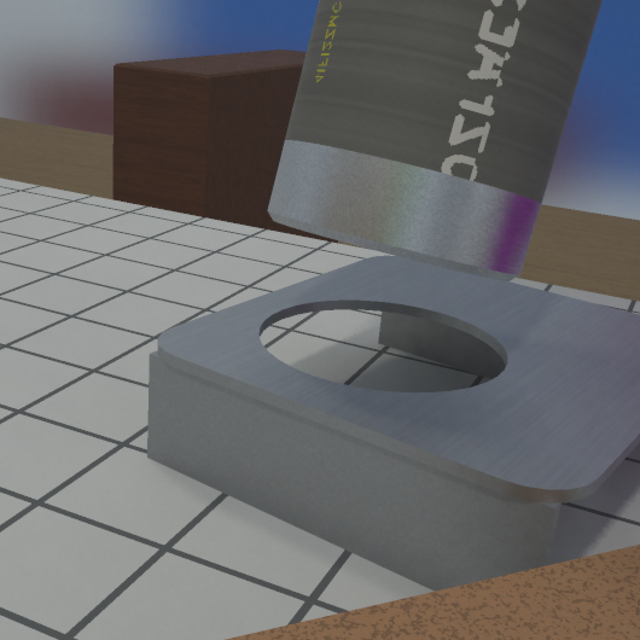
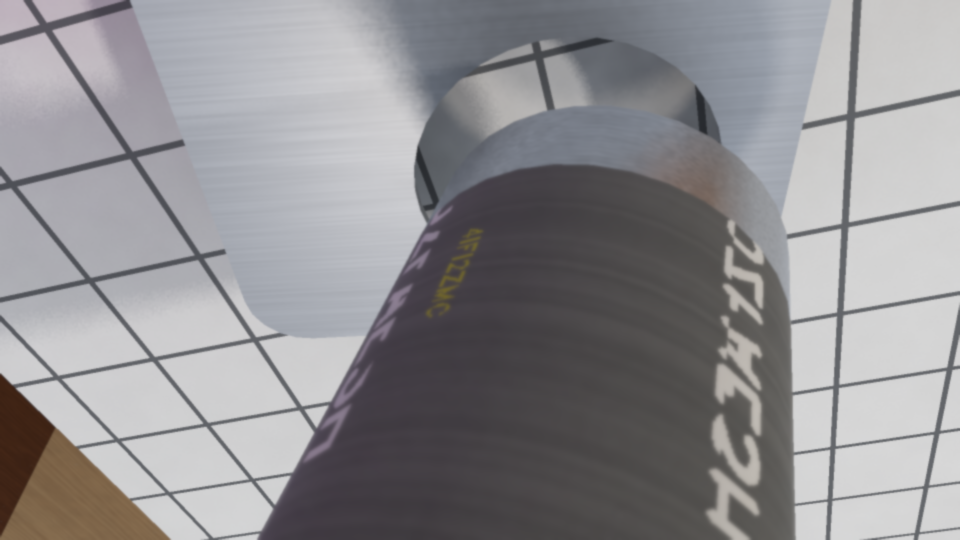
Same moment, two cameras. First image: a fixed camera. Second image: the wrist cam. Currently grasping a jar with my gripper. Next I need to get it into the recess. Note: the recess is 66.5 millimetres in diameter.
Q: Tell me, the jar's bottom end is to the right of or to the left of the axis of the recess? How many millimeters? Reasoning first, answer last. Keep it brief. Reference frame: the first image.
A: Leading end at (389,249), recess at (382,340)
Gap along the axis ≈ 26.7 mm
Pushed straight in, it lands at (377,347)
Its miss has a component of 3.5 px to the left
Scale that way ≈ 3.78 px/mm
Offset = 3.5 / 3.78 = 0.9 mm
=> left, 0.9 mm

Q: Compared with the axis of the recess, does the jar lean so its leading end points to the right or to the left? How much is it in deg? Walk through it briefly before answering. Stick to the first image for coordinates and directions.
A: Leading end at (389,249)
50 mm back along its center line: (444,49)
If it were straight, that would be at (415,41)
The difference has a component of 30.5 px to the right
At about 4.25 px/mm, that's 30.5 / 4.25 = 7.2 mm
Its rear end leans asin(7.2 / 50) = 8° that way, so its leading end points to the left
=> left, 8°

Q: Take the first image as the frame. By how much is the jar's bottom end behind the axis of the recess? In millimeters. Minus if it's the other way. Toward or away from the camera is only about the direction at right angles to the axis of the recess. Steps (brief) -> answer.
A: The first image: leading end at (389,249), recess at (382,340)
The second image: leading end at (605,253), recess at (566,181)
Let g be the gap along the axis, d the offset away from the first image's camera, and s the offset to the right in the first image
s ≈ -0.9 mm
In the first image it looks 23.0 mm out along the axis: 0.94 g + 0.35 d = 23.0
In the second image it looks 5.4 mm across the axis (right is positive): -0.93 d - 0.37 s = 5.4
Solving: g = 26.5 mm, d = -5.4 mm
=> -5.4

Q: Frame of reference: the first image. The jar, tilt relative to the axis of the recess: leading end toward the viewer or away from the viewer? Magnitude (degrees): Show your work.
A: If it were straight, the jar would be seen about 75° from end-on
It's seen about 88° from end-on
Its rear end leans 88 - 75 = 13° away from the viewer, so its leading end points toward the viewer
=> toward, 13°

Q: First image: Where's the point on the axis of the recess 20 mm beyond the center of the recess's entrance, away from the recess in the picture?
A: (391,269)

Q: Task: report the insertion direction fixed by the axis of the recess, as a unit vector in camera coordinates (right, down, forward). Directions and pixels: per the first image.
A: [-0.07, 0.92, 0.38]

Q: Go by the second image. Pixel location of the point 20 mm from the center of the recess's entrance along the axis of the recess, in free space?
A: (574,239)

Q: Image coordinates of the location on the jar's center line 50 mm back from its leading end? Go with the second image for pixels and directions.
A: (551,470)

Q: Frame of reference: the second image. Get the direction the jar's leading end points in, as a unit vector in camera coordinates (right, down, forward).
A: [0.27, -0.64, 0.72]

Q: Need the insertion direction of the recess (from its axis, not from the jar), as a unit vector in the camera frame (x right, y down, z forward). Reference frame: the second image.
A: [0.00, -0.66, 0.75]

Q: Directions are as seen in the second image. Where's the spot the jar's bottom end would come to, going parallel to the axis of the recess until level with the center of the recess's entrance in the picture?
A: (591,173)
